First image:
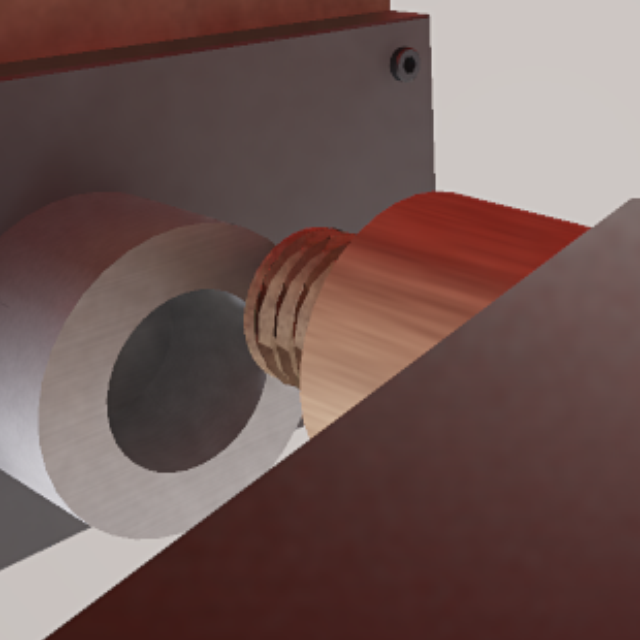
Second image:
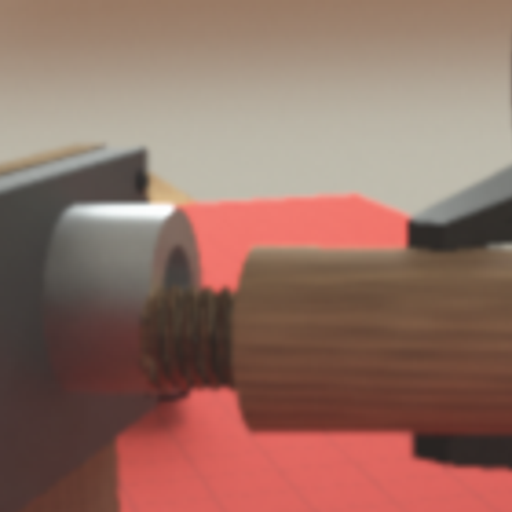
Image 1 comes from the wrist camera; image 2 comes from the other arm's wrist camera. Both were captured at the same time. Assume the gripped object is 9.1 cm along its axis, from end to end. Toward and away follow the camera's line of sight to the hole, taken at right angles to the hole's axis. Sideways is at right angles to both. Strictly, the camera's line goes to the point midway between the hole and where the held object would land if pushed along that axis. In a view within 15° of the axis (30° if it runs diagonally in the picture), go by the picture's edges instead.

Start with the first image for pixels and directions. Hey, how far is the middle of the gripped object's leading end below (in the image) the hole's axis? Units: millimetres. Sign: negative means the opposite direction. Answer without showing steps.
-10.4
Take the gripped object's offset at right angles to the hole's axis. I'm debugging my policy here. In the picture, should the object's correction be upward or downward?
Downward
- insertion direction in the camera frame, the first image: [-0.78, -0.16, 0.61]
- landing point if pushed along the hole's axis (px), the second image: [153, 337]
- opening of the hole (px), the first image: [192, 381]
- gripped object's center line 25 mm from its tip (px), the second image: [318, 339]
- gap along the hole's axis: 0.2 mm
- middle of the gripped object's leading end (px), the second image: [154, 337]
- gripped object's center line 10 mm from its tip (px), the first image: [376, 327]
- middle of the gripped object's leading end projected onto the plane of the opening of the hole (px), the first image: [304, 302]
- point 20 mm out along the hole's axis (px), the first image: [342, 448]
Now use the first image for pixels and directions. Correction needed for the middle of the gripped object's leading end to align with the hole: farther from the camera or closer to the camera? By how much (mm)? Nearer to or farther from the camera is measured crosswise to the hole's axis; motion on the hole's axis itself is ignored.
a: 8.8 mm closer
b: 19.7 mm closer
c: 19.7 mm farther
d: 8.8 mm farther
a
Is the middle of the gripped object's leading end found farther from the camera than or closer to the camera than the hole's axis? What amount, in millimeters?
8.8 mm farther
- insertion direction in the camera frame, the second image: [-0.98, 0.01, 0.18]
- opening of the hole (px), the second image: [177, 299]
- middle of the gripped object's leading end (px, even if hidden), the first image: [305, 303]
